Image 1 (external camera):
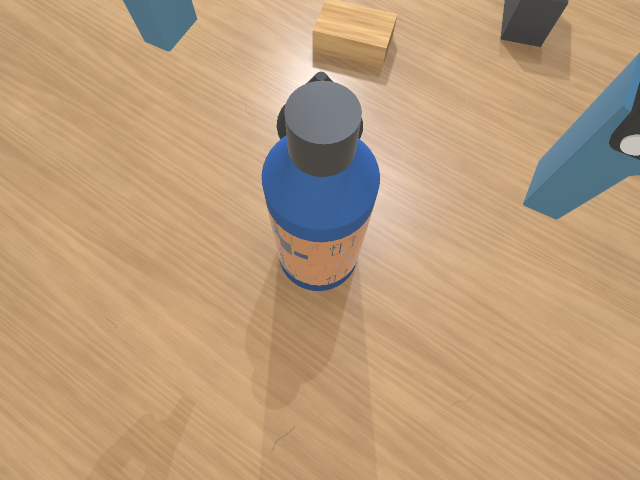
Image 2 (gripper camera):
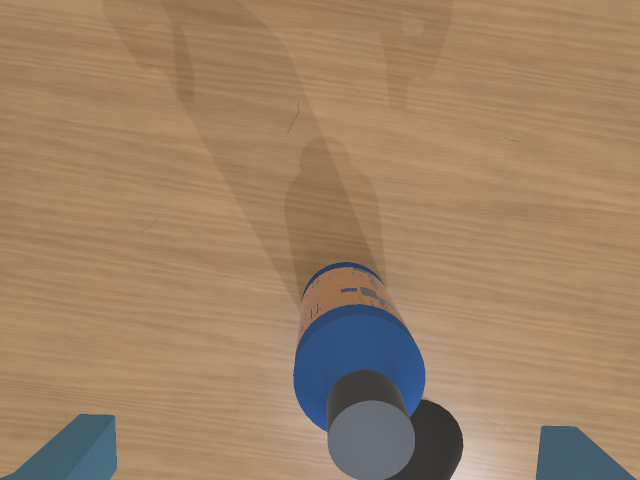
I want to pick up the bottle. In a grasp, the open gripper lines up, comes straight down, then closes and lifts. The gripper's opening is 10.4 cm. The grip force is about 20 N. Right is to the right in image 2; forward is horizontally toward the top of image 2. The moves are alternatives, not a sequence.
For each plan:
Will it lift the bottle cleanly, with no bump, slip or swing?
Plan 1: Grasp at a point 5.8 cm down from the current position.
No
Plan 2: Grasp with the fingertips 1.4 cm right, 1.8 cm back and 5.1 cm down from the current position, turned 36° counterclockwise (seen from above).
Yes
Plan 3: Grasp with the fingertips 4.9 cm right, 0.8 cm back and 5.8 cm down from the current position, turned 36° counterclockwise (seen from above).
No
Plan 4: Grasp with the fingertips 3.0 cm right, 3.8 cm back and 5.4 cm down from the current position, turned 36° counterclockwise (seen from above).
No
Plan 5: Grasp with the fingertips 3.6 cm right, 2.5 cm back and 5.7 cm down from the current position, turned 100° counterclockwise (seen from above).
No
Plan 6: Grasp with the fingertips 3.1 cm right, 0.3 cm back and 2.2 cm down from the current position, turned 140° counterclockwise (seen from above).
No
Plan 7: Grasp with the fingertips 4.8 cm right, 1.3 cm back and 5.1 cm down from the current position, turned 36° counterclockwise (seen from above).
No
